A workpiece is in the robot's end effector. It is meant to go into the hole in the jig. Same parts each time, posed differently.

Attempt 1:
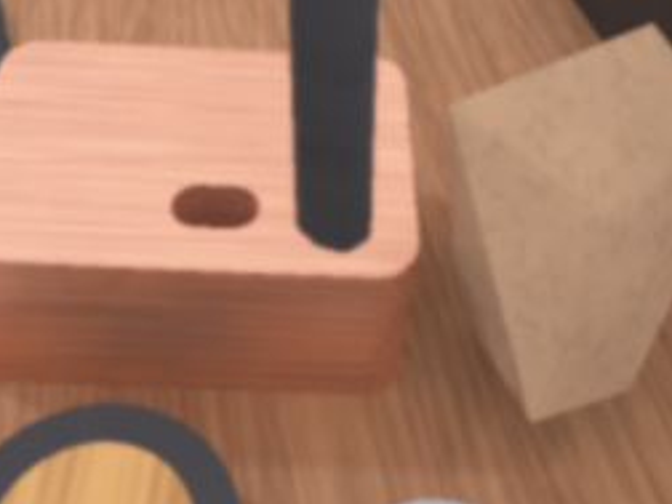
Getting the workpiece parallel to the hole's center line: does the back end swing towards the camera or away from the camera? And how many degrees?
0°
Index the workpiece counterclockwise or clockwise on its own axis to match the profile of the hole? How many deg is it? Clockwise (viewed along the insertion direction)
Counterclockwise, 21°
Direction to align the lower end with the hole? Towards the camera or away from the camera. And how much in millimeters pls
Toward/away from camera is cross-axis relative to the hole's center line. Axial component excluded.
Away, 15.3 mm
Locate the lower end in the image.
(333, 240)
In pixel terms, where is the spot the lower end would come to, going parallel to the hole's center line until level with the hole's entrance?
(330, 272)

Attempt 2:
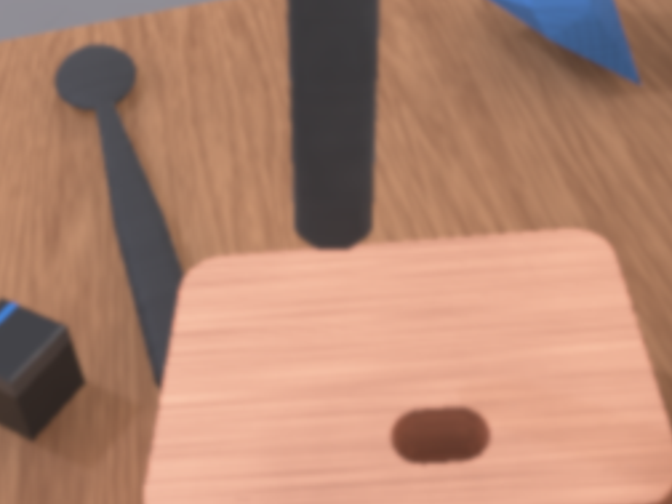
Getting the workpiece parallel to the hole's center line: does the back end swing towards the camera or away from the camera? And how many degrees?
Away, 6°
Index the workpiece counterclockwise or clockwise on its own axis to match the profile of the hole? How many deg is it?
0°
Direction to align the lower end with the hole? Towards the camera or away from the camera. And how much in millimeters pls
Towards, 20.9 mm
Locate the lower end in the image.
(333, 240)
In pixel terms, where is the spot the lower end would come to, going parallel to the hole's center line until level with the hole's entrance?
(349, 350)

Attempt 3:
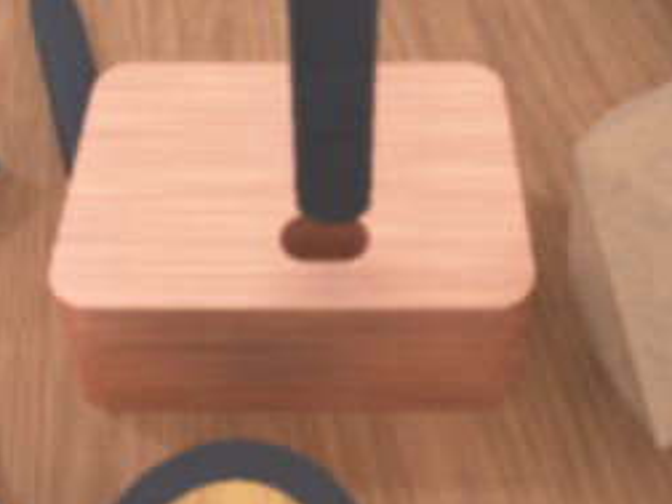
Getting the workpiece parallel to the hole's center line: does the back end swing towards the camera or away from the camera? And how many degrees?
0°
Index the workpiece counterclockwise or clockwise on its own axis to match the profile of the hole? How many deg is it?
0°
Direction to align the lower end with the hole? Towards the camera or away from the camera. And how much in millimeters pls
Away, 2.7 mm
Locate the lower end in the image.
(333, 214)
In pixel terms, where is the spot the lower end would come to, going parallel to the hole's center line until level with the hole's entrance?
(333, 249)

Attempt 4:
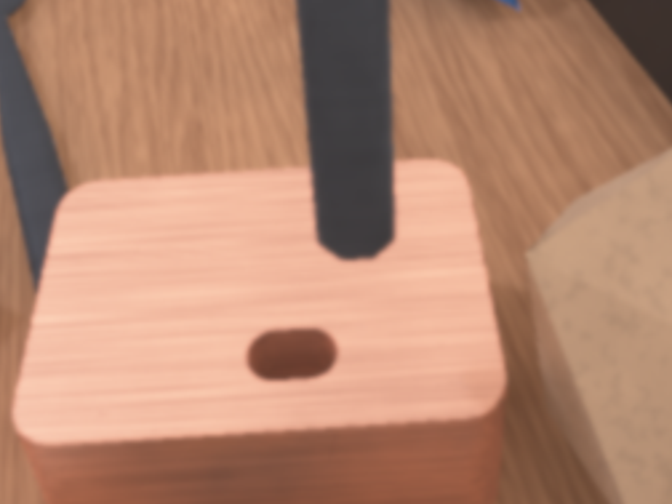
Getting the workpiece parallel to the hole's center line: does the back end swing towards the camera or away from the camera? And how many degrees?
Towards, 2°
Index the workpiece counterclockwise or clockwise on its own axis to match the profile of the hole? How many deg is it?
Counterclockwise, 2°
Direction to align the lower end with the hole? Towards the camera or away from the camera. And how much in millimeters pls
Towards, 2.0 mm
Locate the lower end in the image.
(356, 250)
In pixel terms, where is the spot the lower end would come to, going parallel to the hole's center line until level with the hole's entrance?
(361, 338)

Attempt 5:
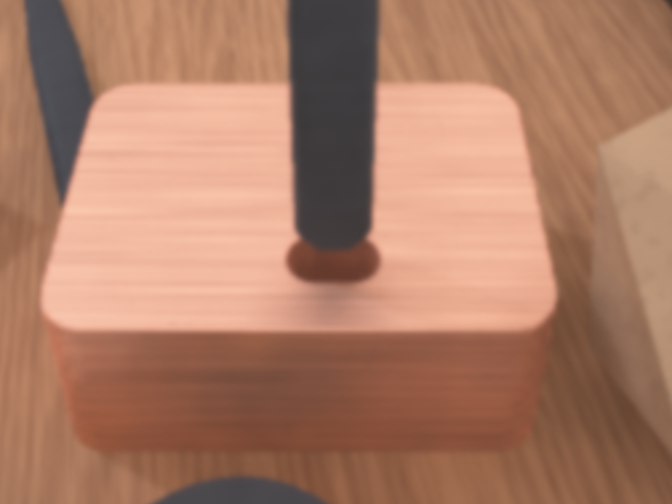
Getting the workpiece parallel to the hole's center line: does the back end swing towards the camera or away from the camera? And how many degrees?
0°
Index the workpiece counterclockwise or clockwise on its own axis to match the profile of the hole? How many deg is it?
0°
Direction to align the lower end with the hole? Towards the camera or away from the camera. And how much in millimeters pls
0.0 mm
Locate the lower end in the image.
(333, 240)
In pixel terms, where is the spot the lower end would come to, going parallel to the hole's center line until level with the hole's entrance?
(333, 258)
